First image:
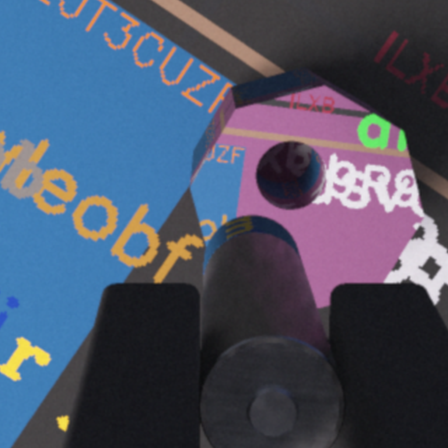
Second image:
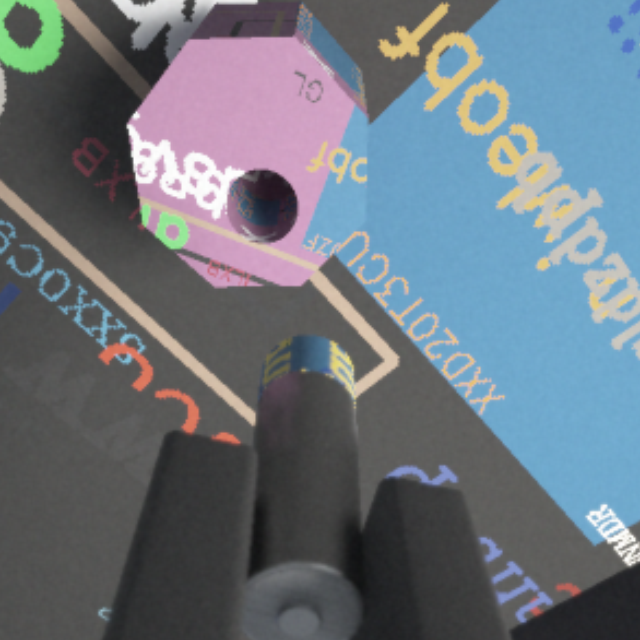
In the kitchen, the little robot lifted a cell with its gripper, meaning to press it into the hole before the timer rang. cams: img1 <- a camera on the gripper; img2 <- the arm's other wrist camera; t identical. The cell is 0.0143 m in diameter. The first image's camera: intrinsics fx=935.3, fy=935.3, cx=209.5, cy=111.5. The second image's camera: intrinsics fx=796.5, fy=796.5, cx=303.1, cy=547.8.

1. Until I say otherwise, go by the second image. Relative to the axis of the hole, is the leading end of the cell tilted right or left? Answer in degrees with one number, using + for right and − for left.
0

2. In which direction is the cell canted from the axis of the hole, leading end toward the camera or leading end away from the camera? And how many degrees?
1° toward

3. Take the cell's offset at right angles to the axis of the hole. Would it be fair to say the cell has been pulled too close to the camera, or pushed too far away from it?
pushed

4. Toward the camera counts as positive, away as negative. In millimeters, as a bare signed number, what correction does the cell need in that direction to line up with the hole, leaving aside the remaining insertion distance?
2

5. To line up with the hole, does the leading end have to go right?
No

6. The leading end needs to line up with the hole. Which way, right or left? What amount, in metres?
0.011 m left
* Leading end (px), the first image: (251, 261)
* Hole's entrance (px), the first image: (290, 175)
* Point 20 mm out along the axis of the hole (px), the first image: (299, 195)
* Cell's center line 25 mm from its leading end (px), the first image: (259, 318)
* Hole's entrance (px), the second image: (262, 207)
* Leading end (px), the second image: (307, 376)
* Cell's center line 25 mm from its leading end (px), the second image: (304, 473)
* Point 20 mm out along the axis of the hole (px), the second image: (255, 242)
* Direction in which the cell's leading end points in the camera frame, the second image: [0.02, -0.67, 0.74]
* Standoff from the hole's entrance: 0.066 m
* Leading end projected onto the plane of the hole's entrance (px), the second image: (314, 223)
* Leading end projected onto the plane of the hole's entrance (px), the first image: (238, 172)
